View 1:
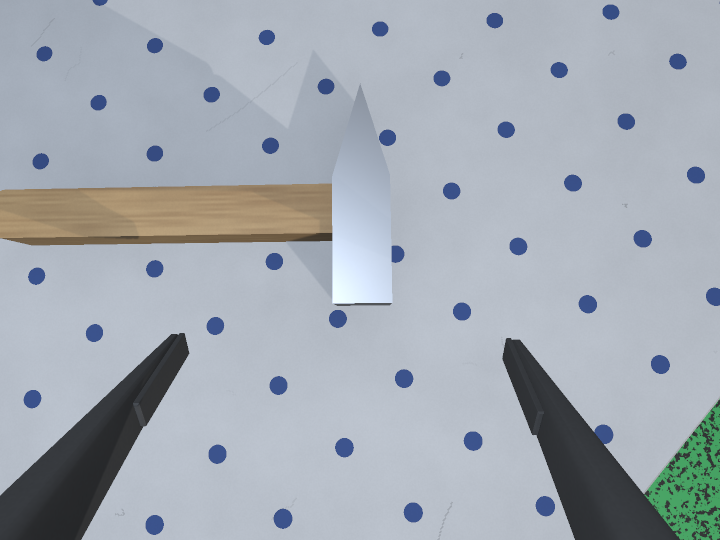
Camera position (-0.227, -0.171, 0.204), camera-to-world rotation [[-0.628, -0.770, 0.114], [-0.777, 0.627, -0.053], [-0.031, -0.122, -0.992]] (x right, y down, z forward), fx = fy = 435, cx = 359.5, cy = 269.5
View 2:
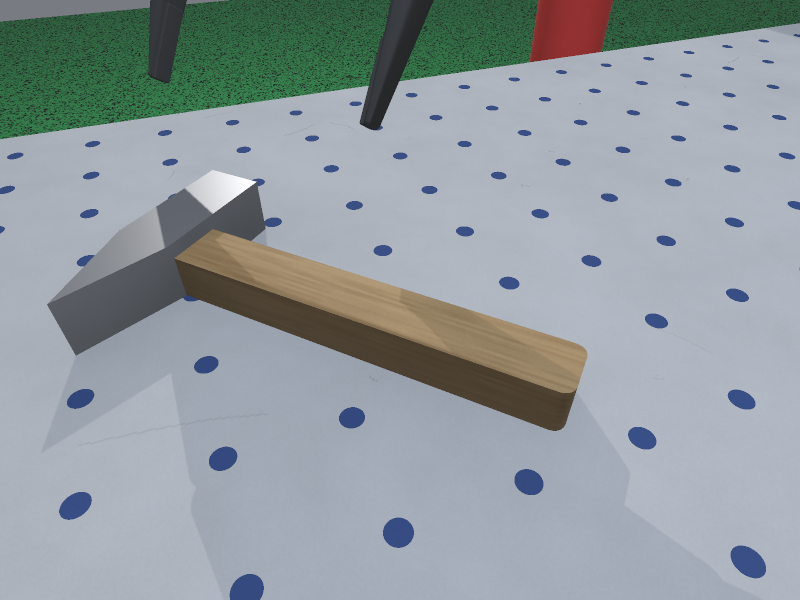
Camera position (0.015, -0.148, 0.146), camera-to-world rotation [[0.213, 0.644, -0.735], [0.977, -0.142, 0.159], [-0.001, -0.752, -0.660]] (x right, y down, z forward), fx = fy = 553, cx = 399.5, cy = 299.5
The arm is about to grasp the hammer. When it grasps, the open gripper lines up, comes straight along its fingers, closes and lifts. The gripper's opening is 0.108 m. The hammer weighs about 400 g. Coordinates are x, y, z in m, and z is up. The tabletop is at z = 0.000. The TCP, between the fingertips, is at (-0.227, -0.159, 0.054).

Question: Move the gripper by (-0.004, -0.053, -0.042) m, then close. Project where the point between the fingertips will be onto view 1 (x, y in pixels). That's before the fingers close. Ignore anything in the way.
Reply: (448, 271)

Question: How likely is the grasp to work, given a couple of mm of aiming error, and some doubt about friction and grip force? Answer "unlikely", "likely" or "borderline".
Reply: borderline

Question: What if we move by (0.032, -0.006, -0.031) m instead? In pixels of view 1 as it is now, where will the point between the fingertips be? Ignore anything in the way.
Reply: (312, 273)

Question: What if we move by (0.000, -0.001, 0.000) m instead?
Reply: (345, 343)
